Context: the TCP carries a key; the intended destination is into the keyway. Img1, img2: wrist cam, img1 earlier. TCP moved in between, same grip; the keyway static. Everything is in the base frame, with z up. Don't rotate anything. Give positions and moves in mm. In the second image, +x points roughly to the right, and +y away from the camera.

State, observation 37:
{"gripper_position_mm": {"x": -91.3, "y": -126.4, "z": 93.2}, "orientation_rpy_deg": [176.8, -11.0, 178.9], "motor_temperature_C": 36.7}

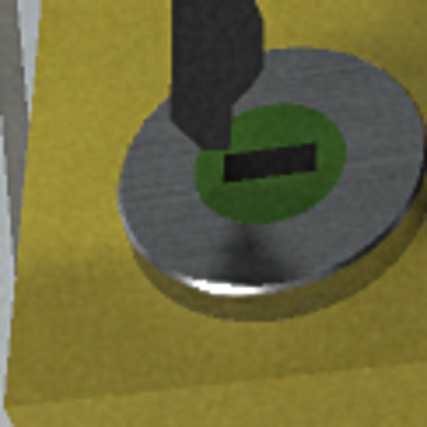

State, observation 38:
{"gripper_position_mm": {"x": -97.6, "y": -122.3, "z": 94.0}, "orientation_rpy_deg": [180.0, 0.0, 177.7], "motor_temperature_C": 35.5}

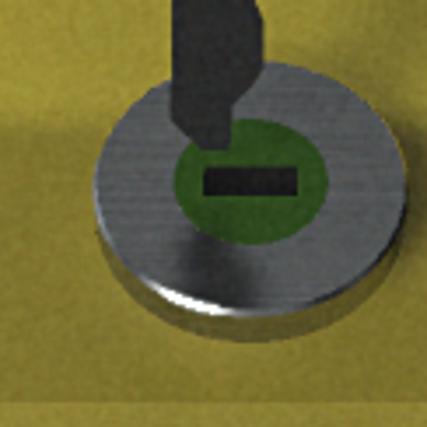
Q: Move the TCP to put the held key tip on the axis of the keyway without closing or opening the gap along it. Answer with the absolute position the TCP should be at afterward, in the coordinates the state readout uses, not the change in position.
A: {"x": -94.6, "y": -121.9, "z": 94.0}
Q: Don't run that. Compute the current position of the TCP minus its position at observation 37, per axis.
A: {"x": -6.3, "y": 4.1, "z": 0.8}
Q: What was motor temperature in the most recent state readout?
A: 35.5 C
